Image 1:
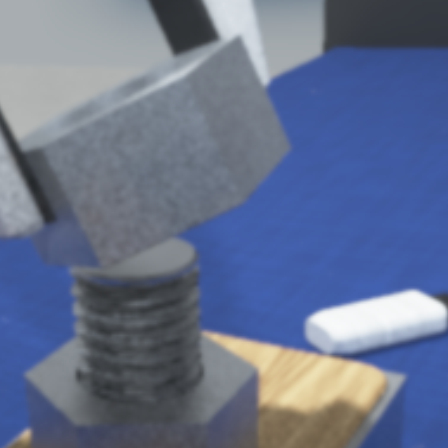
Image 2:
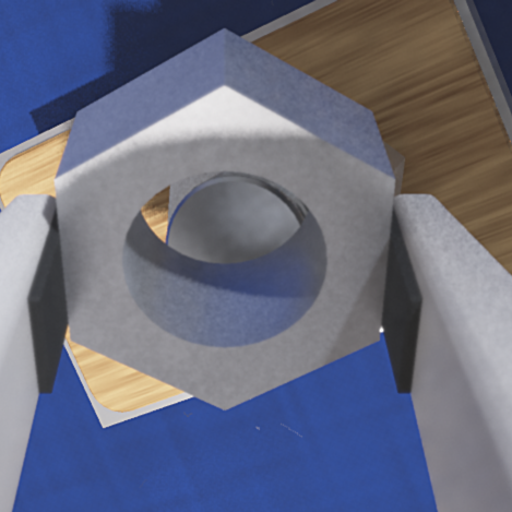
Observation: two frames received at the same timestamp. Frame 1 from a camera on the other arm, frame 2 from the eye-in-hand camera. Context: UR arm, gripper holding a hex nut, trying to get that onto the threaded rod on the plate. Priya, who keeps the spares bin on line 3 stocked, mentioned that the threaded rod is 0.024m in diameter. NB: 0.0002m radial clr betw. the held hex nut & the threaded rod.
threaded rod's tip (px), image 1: [133, 254]
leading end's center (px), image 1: [164, 209]
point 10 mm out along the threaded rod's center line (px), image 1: [131, 201]
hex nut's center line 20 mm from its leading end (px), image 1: [111, 100]
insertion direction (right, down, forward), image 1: [0.10, 0.93, 0.36]
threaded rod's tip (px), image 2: [235, 252]
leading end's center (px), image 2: [224, 187]
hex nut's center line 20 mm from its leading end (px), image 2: [224, 262]
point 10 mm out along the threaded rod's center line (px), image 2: [216, 268]
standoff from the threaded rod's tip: 11.6 mm
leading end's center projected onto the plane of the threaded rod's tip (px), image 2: [246, 174]
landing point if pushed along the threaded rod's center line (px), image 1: [166, 274]
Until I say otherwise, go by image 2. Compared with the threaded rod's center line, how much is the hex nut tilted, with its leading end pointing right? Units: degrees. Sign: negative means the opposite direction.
-16
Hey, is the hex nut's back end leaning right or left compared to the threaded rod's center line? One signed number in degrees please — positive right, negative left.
16
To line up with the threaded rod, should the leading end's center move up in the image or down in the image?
down
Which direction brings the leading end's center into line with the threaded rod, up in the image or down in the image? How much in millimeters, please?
down, 11.9 mm
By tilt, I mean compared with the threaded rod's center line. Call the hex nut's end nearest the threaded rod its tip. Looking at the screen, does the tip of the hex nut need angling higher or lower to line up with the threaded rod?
Lower
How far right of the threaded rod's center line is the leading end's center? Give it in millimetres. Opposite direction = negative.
1.7
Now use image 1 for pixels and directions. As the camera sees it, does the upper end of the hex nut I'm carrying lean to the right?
No
